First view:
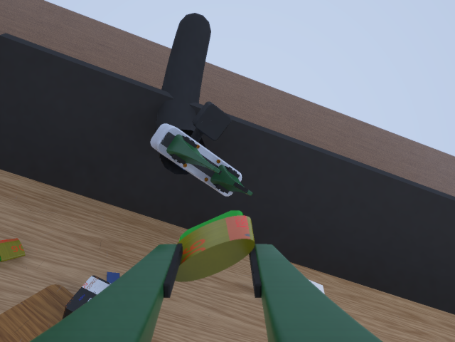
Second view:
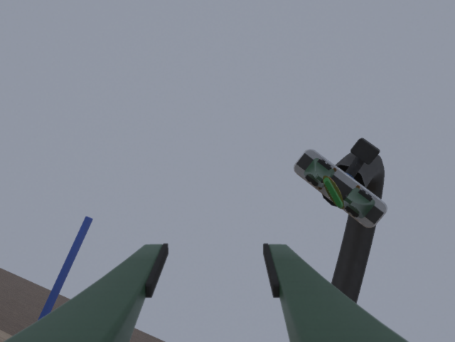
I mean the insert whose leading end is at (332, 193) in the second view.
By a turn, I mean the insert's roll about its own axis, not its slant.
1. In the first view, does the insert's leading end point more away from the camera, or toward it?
Away
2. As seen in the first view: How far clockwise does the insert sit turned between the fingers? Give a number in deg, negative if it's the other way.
-24
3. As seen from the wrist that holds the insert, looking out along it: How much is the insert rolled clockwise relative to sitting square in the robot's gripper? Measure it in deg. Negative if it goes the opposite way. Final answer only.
-24
